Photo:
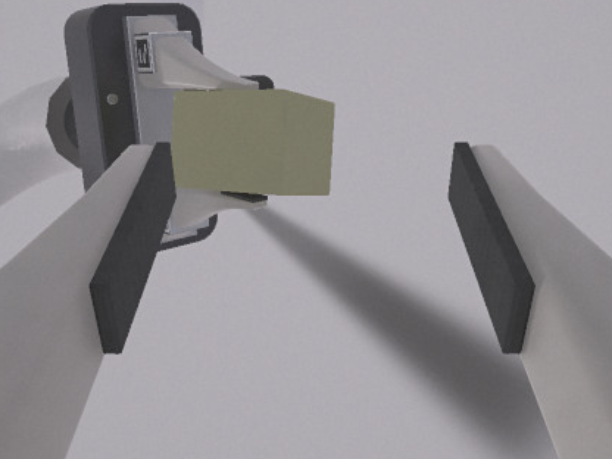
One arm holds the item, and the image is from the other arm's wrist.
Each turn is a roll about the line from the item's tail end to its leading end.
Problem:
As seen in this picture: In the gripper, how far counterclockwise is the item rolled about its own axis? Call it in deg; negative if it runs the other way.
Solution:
-13

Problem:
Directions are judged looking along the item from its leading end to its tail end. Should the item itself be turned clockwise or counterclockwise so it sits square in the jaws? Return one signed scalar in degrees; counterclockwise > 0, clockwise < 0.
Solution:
13

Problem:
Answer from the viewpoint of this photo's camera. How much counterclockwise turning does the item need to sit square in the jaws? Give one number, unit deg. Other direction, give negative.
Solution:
13
